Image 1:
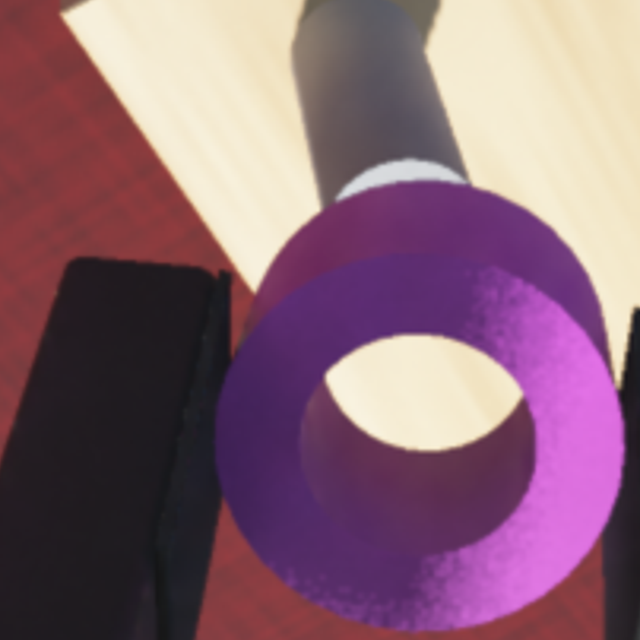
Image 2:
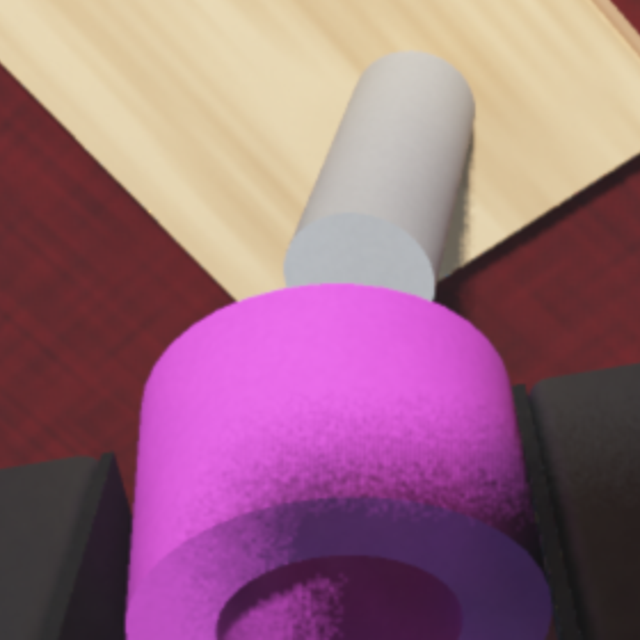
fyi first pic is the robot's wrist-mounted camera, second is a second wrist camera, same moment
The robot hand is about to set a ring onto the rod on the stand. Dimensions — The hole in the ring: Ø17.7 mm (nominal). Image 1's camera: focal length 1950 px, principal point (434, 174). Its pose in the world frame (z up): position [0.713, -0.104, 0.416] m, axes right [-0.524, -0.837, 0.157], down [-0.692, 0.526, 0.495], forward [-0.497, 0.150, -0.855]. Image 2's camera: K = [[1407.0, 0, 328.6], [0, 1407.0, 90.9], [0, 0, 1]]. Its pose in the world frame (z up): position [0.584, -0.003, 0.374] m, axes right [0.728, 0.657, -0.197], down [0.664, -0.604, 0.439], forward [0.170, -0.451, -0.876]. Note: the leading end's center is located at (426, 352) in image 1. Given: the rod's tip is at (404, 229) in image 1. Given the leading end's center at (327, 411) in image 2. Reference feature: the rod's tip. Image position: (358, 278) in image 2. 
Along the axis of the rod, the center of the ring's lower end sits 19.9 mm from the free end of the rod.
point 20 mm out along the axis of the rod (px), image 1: (438, 352)
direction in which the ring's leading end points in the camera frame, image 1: [0.03, -0.27, 0.96]
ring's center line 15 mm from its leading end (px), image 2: (336, 571)
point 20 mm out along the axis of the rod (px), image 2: (315, 413)
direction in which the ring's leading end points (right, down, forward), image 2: [-0.05, -0.61, 0.79]
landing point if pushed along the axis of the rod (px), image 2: (368, 278)
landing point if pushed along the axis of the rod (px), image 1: (393, 229)

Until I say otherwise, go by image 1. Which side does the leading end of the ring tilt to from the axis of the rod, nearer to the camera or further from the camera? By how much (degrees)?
further, 16°

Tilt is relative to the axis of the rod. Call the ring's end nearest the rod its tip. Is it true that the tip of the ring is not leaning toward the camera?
Yes

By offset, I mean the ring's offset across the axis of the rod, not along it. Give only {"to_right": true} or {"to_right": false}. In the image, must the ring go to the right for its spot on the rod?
{"to_right": true}

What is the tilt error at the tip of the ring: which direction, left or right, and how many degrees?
Right, 7°

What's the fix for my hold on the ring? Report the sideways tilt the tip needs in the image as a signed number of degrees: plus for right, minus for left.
-7°

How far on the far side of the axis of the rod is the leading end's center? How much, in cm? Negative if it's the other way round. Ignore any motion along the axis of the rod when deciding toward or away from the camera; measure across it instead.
0.0
